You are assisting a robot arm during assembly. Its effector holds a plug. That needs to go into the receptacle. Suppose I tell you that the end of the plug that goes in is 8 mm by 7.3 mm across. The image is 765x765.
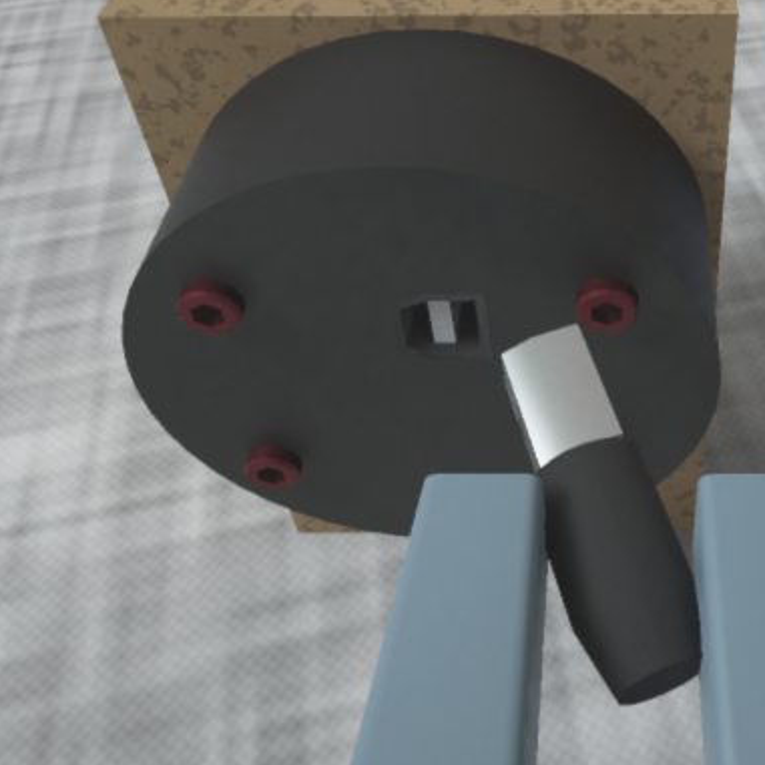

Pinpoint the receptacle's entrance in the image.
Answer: (440, 328)
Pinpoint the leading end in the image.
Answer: (539, 356)
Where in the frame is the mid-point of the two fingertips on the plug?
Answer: (620, 519)
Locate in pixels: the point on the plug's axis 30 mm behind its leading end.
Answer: (662, 681)
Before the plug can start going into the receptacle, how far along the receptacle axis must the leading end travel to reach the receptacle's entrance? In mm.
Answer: 8.1 mm
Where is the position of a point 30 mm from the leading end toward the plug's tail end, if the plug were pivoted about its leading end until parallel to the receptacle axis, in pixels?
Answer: (515, 689)
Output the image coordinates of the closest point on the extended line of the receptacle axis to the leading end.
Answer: (429, 392)
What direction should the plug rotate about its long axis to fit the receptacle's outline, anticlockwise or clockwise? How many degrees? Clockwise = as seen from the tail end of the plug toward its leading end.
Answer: 0°
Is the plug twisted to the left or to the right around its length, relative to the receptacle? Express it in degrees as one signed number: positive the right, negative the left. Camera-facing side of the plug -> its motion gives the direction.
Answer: 0
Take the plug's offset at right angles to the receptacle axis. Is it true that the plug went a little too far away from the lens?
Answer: No
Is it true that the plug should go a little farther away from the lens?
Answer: Yes
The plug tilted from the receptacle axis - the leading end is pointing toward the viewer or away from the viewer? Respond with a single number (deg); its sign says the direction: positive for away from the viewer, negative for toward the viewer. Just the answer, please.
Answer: -5
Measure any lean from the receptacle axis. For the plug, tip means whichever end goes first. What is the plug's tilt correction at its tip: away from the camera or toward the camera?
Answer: The tip needs 5° away from the camera.
